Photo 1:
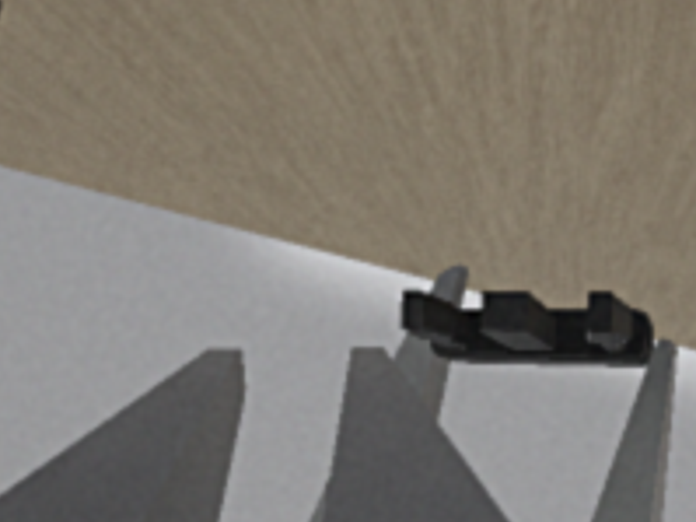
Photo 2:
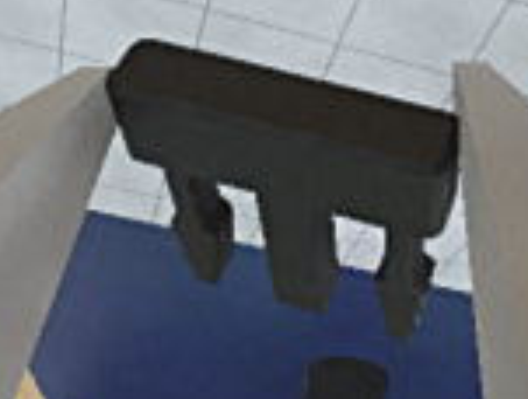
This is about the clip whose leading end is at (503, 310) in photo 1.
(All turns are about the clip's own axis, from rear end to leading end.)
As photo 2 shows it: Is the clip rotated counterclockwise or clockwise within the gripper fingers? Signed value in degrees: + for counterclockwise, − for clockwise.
-19

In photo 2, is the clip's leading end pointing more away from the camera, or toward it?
Away

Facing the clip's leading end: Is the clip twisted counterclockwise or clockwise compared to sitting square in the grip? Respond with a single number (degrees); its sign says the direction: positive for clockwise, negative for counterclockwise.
-19

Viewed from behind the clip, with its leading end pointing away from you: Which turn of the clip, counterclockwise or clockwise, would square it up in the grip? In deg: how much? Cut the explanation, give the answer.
Counterclockwise, 19 deg
